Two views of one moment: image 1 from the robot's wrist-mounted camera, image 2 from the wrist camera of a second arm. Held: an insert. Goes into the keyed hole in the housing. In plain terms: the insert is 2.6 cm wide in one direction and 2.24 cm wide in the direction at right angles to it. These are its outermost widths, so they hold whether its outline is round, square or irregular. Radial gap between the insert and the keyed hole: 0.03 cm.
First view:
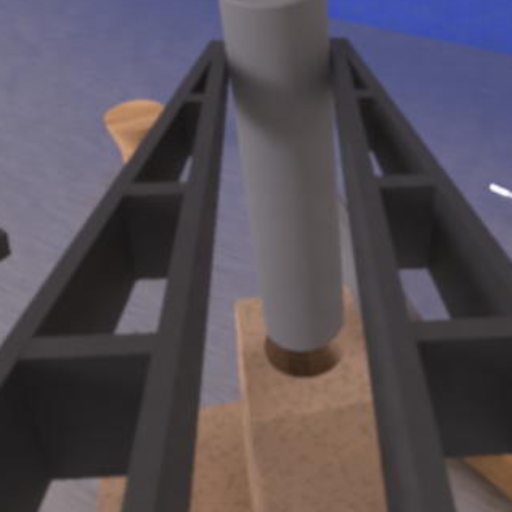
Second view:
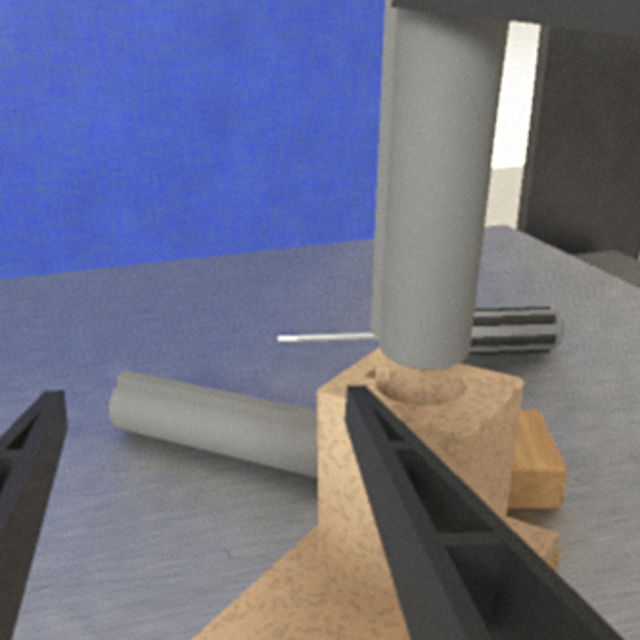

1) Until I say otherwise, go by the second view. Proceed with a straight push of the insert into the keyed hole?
Not yet. Tilt the insert's tail end 5 degrees to the far side, pivoting on its lower end. Turn it 9 degrees counterclockwise, as seen from its tail end. Then guide it straight in.
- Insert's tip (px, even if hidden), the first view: (304, 318)
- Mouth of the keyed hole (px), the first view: (304, 344)
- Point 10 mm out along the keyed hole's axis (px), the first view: (304, 318)
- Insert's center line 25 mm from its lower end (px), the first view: (298, 252)
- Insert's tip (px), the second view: (423, 348)
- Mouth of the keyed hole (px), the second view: (420, 384)
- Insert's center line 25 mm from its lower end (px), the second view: (431, 255)
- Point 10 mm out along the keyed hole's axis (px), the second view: (422, 349)
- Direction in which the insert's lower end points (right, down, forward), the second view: [0.04, 0.83, 0.55]
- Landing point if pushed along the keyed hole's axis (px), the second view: (421, 385)
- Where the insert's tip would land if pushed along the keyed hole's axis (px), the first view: (304, 345)
